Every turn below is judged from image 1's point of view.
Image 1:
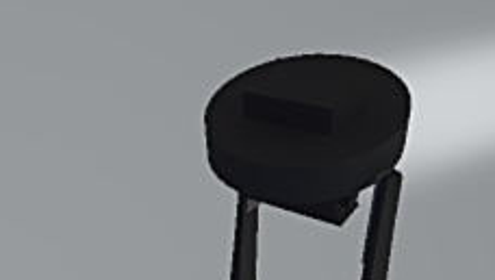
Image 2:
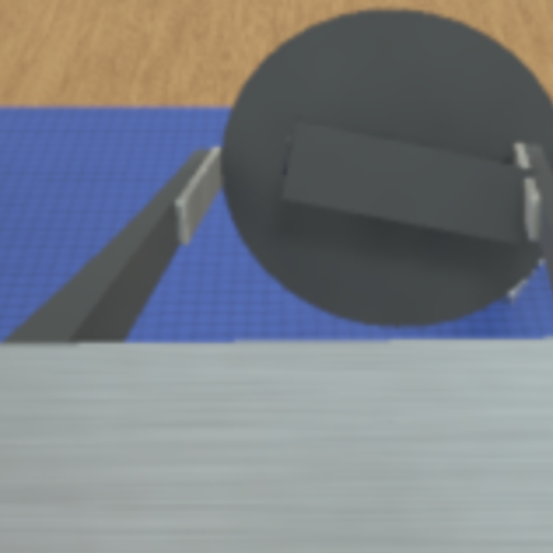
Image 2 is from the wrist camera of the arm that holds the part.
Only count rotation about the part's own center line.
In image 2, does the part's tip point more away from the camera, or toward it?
away
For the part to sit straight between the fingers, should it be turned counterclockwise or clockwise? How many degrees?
13° clockwise
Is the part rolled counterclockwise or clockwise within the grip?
counterclockwise
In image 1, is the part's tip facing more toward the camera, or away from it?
toward
